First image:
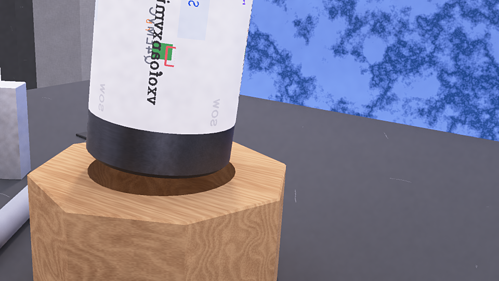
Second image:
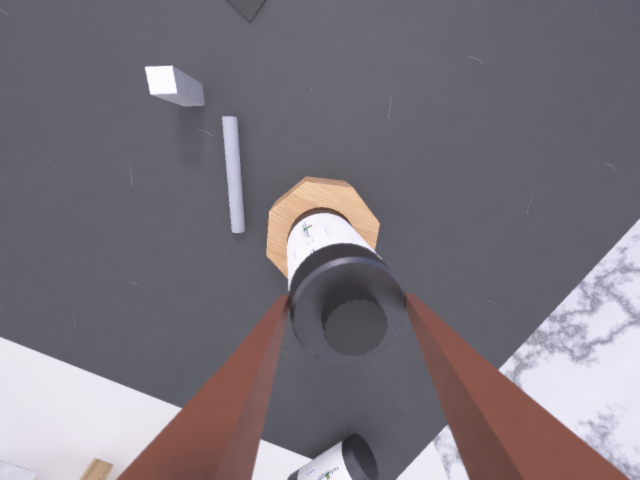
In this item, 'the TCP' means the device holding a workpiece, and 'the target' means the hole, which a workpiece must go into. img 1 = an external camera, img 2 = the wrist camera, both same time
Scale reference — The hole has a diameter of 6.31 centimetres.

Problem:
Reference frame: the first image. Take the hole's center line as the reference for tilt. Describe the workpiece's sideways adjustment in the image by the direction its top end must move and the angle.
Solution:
Left, 5°
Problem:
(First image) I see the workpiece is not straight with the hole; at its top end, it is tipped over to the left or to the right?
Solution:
It is tipped to the right.
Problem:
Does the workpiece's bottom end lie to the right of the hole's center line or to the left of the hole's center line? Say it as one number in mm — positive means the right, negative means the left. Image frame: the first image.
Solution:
-1.7
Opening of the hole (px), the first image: [162, 168]
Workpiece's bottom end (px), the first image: [159, 154]
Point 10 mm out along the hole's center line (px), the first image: [163, 146]
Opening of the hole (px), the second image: [321, 240]
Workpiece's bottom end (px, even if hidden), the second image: [320, 241]
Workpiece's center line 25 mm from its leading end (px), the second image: [323, 250]
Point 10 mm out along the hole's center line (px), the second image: [322, 243]
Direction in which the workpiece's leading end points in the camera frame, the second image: [-0.12, -0.29, 0.95]
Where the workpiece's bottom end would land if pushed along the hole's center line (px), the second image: [319, 239]
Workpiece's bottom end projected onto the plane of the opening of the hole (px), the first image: [158, 167]
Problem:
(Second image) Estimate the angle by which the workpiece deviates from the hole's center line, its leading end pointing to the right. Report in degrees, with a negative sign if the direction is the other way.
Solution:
-5
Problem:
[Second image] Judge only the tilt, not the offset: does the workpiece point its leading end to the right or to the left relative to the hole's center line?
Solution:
Left
